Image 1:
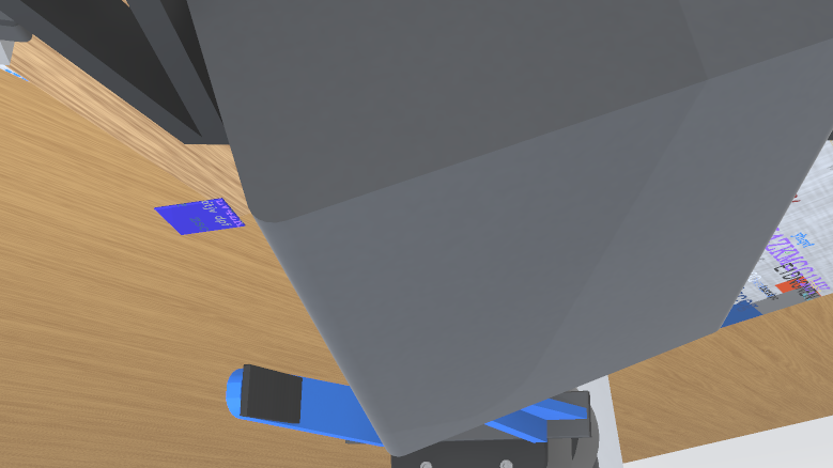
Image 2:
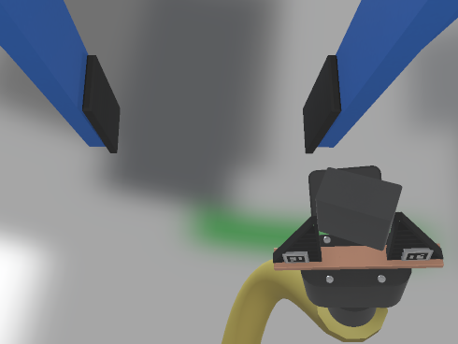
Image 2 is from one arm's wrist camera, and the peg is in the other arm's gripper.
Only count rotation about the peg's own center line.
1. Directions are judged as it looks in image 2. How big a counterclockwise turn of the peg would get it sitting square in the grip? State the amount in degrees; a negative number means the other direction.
22
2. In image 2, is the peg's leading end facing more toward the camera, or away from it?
toward
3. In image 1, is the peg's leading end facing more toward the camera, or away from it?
away
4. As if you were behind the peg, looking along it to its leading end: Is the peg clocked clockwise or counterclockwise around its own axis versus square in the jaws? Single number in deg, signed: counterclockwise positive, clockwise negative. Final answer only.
22
